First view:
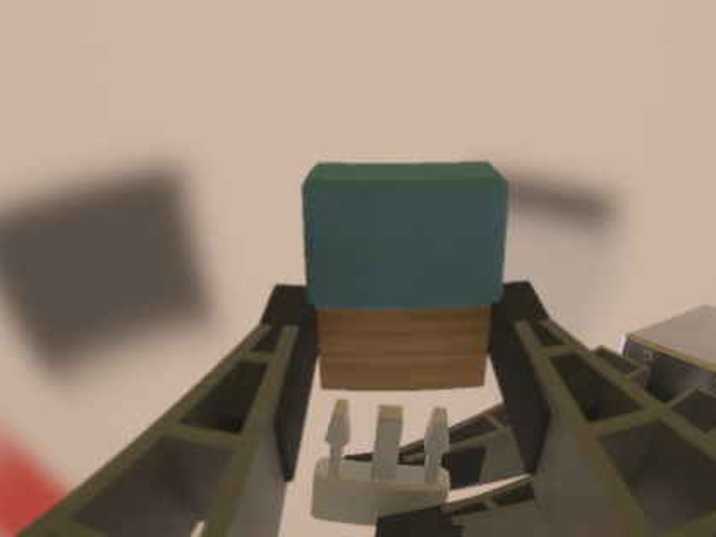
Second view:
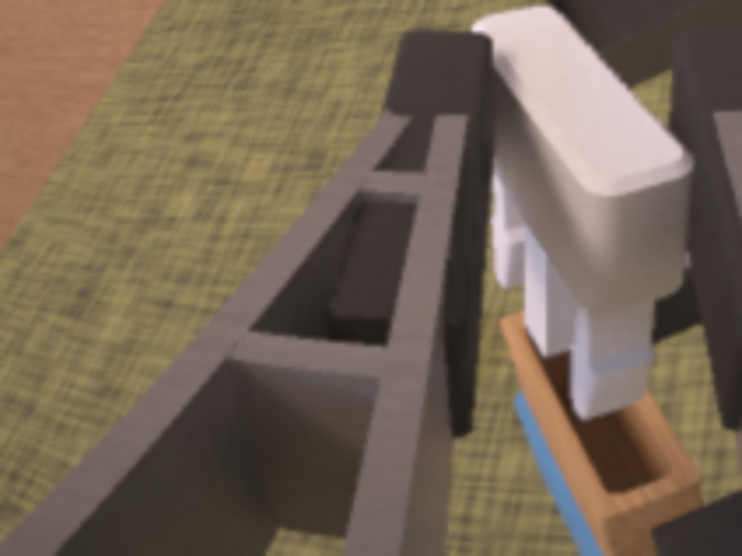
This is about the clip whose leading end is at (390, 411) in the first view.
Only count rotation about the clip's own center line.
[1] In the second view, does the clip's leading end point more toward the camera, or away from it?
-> Away
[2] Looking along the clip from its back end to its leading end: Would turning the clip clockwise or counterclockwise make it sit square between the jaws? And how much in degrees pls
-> Clockwise, 22 deg
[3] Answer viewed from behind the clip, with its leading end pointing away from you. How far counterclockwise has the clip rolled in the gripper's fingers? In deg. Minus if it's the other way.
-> +22
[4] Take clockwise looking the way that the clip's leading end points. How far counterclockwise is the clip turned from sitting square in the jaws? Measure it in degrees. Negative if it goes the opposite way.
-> +22
